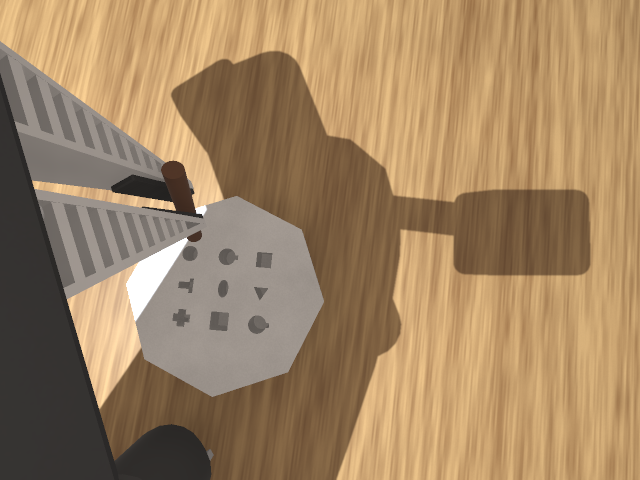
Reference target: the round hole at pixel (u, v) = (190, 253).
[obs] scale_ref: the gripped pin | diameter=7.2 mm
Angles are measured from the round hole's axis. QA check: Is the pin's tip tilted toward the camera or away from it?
The tip is tilted 10° away from the camera.
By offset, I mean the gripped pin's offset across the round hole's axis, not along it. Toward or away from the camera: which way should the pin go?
Away from the camera
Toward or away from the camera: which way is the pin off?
Toward the camera
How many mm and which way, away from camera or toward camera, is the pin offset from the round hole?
9.0 mm toward the camera.
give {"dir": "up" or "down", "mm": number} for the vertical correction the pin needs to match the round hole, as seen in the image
{"dir": "down", "mm": 9.6}
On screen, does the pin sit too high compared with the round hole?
Yes
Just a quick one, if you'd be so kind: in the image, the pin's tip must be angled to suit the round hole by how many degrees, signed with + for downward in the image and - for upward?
-19°
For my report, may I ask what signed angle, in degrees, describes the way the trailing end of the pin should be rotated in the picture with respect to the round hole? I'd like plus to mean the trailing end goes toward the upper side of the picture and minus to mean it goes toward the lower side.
-19°
